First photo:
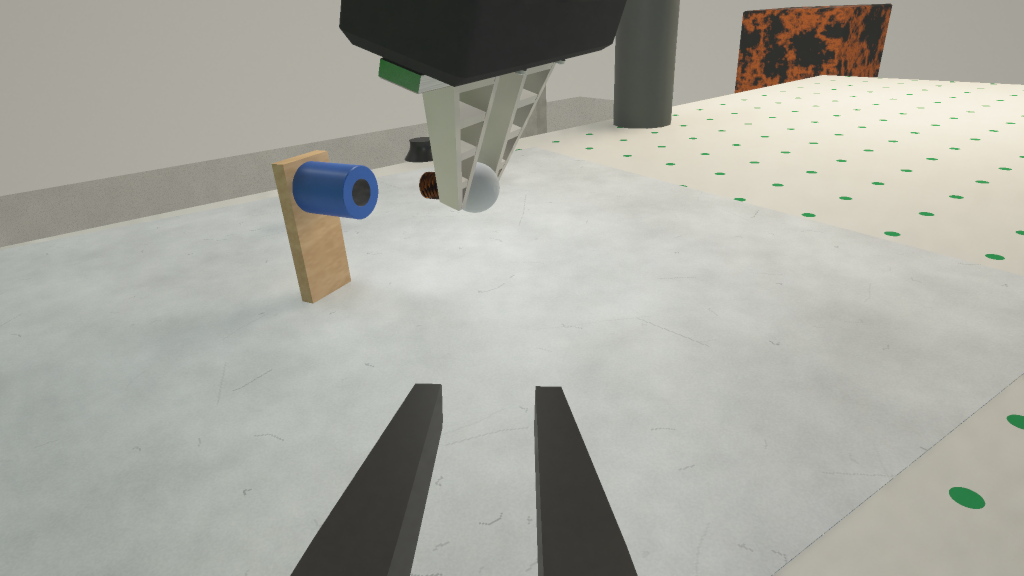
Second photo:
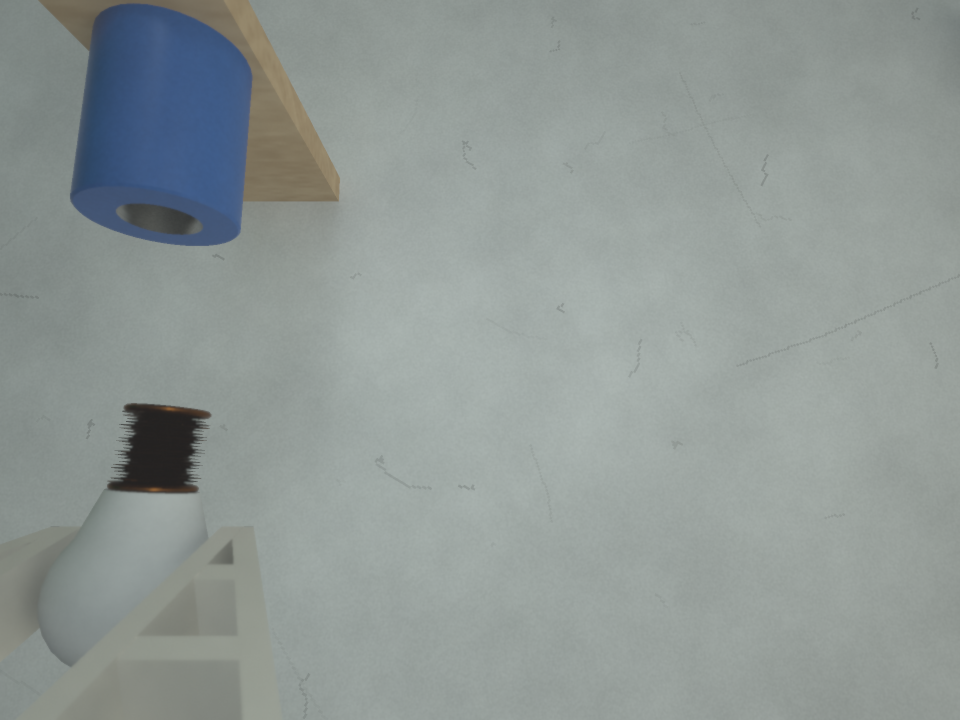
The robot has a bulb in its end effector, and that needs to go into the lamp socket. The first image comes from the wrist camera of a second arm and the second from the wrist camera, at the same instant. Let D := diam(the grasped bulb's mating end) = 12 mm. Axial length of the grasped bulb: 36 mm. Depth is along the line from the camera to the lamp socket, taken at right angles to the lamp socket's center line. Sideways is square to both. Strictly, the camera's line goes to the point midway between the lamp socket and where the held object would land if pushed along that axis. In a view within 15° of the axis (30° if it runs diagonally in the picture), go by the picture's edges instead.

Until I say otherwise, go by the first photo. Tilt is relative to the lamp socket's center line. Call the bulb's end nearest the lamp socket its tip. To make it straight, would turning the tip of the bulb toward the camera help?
Yes

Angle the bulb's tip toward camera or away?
toward

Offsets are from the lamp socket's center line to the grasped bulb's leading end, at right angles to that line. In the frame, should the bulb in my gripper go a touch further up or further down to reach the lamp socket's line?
down

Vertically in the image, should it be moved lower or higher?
Lower

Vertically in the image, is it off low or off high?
High

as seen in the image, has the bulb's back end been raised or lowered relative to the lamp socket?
it's been raised.

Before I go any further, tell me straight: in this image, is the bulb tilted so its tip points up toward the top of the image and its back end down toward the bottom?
No

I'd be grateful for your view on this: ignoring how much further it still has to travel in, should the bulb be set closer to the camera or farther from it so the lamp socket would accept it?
closer

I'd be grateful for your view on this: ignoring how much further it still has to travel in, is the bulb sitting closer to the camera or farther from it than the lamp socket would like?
farther
